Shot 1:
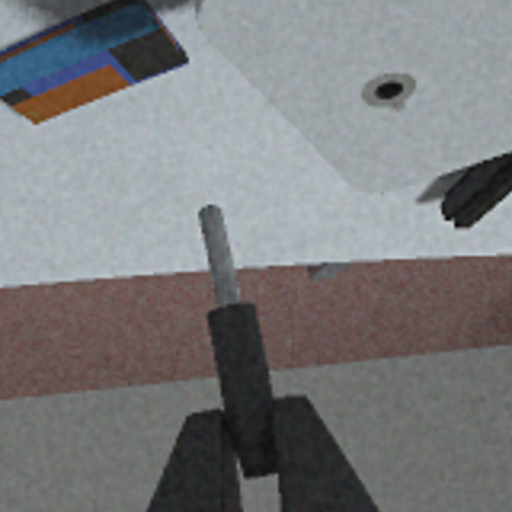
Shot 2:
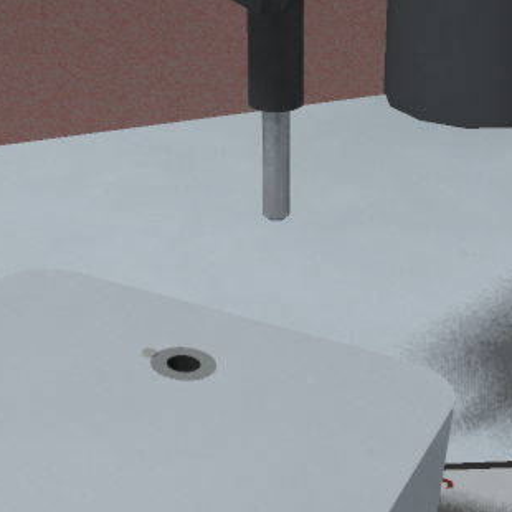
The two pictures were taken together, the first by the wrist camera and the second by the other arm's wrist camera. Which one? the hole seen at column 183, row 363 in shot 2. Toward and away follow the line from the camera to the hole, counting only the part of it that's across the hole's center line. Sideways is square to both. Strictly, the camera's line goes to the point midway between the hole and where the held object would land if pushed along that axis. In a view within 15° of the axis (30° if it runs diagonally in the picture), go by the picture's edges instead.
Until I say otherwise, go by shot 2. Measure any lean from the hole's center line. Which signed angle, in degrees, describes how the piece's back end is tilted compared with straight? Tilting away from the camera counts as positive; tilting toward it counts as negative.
+2°
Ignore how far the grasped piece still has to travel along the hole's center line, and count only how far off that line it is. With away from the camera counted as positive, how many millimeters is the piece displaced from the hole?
33 mm
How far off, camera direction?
33 mm too far from the camera.
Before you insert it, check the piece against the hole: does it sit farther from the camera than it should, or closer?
Farther
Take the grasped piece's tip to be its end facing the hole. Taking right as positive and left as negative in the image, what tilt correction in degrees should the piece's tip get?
-5°
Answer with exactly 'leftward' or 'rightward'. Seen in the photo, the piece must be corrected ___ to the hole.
leftward
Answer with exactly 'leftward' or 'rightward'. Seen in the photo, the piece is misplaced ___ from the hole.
rightward
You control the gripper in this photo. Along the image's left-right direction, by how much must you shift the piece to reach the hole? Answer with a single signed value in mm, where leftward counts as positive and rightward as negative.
+11 mm
